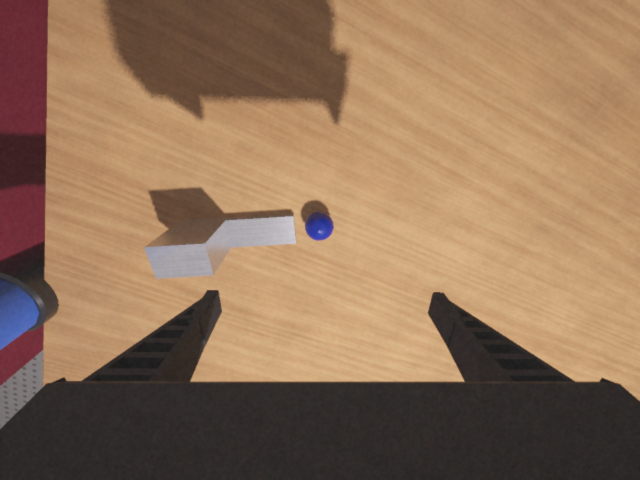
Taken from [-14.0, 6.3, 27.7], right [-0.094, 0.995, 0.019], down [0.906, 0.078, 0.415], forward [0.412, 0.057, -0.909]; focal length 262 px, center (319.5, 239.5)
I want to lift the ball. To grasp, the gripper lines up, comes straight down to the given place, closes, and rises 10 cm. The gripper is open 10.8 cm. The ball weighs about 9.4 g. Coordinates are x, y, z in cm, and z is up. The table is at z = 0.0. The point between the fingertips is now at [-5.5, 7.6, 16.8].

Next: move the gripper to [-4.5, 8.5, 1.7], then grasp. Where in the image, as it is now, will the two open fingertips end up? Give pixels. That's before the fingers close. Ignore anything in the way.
[276, 219] and [378, 221]

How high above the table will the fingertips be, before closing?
1.7 cm

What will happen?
It's held firmly, and lifts cleanly.

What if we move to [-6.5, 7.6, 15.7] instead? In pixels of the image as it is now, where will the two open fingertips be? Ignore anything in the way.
[225, 272] and [425, 275]

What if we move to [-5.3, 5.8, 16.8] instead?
[184, 301] and [394, 303]

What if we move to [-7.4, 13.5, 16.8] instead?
[338, 278] and [550, 281]

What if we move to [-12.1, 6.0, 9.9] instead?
[222, 149] and [389, 154]

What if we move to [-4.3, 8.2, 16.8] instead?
[232, 321] and [432, 322]

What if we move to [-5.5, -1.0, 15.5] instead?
[64, 276] and [267, 278]

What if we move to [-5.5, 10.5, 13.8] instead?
[283, 274] and [455, 276]

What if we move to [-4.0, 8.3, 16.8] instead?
[235, 324] and [434, 326]
